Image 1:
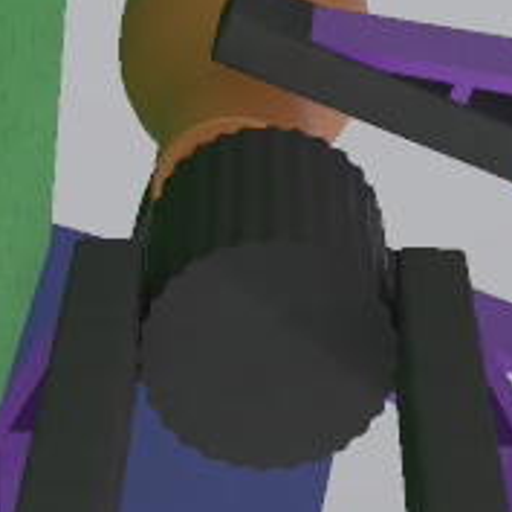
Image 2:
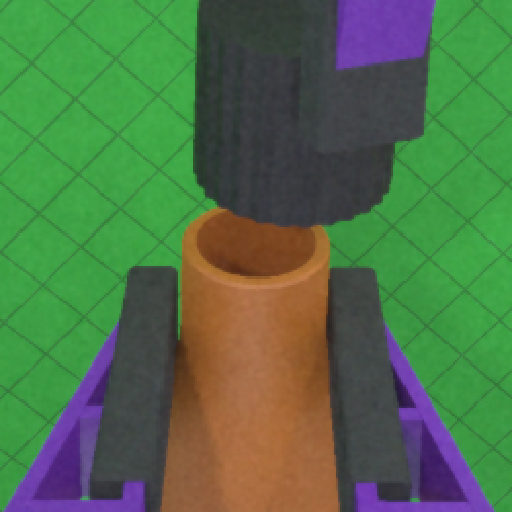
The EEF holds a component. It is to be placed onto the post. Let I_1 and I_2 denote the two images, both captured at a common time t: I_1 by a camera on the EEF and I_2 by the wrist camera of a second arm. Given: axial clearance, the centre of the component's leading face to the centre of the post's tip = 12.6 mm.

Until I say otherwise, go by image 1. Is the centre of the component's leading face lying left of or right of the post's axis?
right
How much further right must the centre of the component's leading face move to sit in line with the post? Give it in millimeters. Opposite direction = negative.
-4
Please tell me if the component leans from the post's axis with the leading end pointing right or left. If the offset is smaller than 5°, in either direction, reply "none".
none
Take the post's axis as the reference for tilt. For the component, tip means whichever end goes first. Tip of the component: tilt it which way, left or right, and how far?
2° to the right
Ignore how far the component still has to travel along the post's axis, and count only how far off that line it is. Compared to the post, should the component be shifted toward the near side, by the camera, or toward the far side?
Toward the far side, 3 mm.
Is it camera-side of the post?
Yes.
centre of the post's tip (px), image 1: (234, 195)
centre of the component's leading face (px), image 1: (266, 231)
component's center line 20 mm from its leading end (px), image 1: (268, 341)
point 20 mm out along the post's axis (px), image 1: (228, 294)
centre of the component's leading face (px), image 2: (292, 168)
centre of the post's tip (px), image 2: (256, 240)
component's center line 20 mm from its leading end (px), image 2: (300, 29)
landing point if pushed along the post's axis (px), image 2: (288, 252)
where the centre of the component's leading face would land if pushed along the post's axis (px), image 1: (268, 172)
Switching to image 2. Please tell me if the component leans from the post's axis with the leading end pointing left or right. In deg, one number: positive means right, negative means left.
-1
